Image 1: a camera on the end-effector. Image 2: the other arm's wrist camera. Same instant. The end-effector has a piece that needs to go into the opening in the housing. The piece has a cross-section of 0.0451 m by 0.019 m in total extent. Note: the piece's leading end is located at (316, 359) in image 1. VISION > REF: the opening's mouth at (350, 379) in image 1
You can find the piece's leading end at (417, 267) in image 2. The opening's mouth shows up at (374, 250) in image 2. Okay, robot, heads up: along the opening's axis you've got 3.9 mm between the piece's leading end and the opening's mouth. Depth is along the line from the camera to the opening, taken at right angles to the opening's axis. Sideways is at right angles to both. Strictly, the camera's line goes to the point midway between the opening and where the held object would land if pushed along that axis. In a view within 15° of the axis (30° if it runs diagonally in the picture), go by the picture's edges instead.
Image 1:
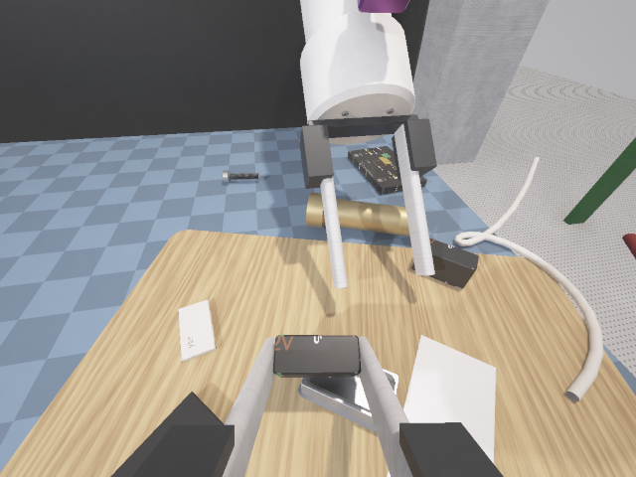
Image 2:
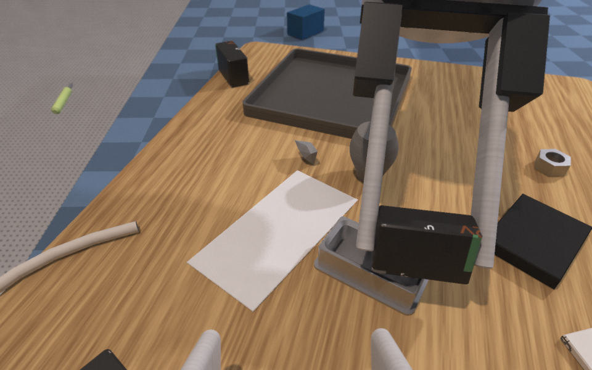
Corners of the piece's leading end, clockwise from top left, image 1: (281, 344), (350, 344), (352, 375), (279, 375)
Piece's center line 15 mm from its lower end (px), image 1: (316, 356)
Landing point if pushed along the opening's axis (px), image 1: (316, 362)
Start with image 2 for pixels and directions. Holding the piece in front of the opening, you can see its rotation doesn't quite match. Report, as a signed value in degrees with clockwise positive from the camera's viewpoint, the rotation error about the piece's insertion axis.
-23 degrees
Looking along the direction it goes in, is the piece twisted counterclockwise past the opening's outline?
Yes.
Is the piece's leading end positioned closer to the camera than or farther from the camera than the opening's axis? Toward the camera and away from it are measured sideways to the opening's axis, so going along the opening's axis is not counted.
Closer
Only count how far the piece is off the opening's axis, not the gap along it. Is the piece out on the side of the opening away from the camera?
No
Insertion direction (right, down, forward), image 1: [-0.02, 0.72, 0.70]
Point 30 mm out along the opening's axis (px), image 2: (382, 210)
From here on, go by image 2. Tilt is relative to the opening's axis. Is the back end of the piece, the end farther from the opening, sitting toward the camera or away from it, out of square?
Away from it
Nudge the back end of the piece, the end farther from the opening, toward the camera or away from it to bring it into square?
Toward the camera
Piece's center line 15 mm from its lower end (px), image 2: (422, 241)
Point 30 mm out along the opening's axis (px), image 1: (356, 359)
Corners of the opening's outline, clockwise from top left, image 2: (344, 221), (424, 256), (410, 285), (326, 245)
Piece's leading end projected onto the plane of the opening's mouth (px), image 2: (415, 271)
